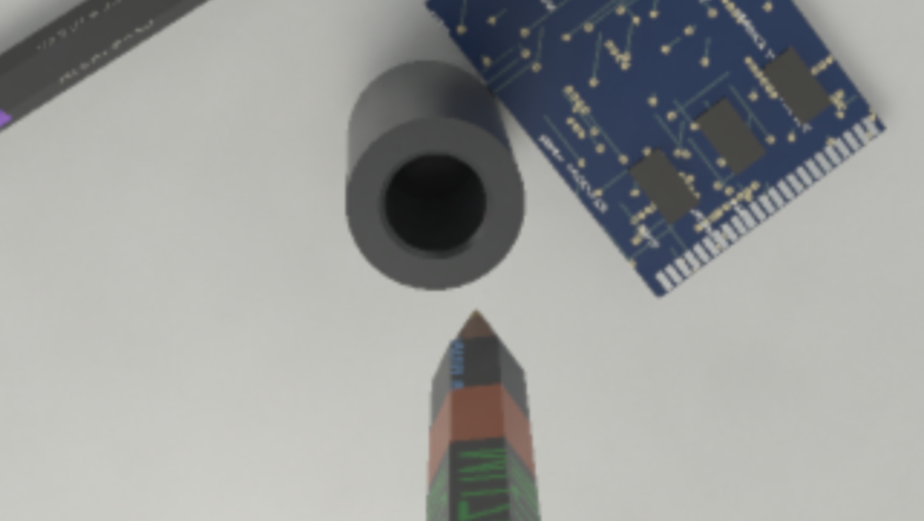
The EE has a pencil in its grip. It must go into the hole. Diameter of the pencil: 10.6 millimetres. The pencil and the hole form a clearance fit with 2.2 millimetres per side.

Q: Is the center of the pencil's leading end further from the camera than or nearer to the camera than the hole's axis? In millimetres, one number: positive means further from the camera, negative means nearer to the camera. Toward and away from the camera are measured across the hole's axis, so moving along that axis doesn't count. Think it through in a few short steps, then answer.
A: Leading end at [476, 313], hole at [435, 204]
Gap along the axis ≈ 40.1 mm
Pushed straight in, it lands at [459, 223]
Its miss has a component of 22.3 px further from the camera
Scale that way ≈ 6.54 px/mm
Offset = 22.3 / 6.54 = 3.4 mm
=> 3.4
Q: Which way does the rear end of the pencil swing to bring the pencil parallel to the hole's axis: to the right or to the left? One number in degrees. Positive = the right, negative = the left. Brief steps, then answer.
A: Leading end at [476, 313]
50 mm back along its center line: [481, 467]
If it were straight, that would be at [507, 480]
The difference has a component of 24.0 px to the left
At about 10.1 px/mm, that's 24.0 / 10.1 = 2.4 mm
Its rear end leans asin(2.4 / 50) = 3° that way, so its leading end points to the right
=> 3
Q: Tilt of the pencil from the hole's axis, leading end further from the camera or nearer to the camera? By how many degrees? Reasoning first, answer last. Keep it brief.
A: Leading end at [476, 313]
50 mm back along its center line: [481, 467]
If it were straight, that would be at [507, 480]
The difference has a component of 16.8 px nearer to the camera
At about 9.35 px/mm, that's 16.8 / 9.35 = 1.8 mm
Its rear end leans asin(1.8 / 50) = 2° that way, so its leading end points further from the camera
=> further, 2°
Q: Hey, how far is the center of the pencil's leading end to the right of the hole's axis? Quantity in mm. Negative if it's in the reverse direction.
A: 2.9
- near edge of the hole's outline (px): [427, 155]
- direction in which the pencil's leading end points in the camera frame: [-0.02, -0.20, 0.98]
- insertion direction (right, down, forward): [-0.08, -0.23, 0.97]
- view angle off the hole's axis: 16°
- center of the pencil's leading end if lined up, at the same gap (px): [449, 292]
